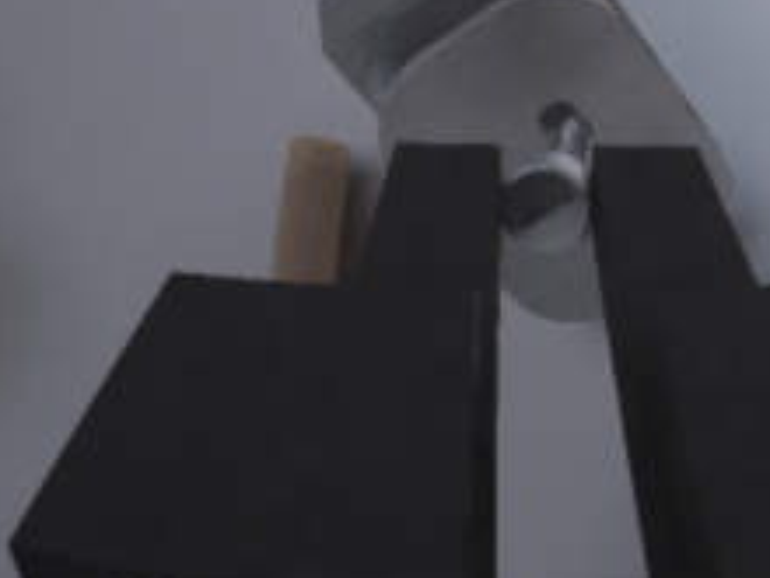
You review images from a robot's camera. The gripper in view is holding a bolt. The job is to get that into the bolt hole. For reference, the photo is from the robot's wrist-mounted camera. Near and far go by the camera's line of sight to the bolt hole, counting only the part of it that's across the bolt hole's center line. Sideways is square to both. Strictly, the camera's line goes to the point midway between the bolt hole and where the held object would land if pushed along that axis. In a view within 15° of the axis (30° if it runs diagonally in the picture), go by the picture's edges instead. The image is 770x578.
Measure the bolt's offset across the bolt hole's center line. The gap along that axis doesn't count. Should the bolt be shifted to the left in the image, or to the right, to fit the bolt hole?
It should be shifted to the left.

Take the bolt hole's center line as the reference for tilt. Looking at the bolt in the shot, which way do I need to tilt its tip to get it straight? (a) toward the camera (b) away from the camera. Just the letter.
a

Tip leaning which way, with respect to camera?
Away from the camera.

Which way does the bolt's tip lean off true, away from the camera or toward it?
Away

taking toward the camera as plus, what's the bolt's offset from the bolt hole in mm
+2 mm

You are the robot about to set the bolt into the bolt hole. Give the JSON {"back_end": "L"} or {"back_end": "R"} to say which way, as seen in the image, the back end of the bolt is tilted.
{"back_end": "L"}
